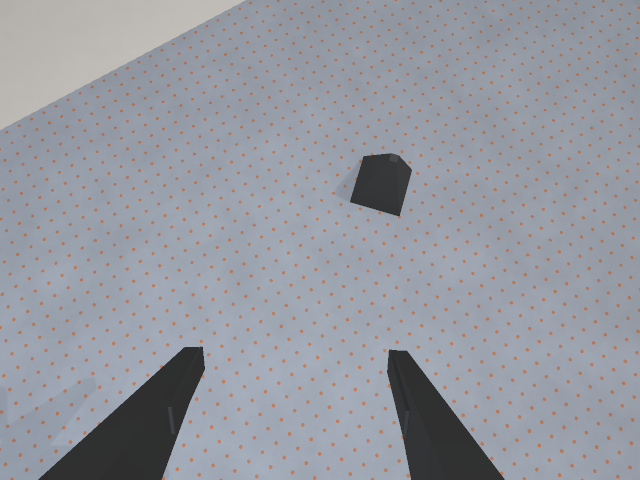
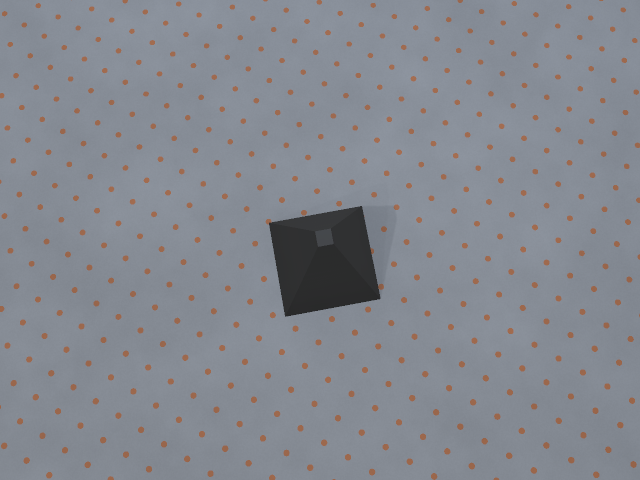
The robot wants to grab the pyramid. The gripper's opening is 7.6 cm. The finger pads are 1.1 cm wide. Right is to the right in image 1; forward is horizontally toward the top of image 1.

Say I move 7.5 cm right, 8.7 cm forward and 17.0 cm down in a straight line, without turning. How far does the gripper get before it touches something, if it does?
All the way
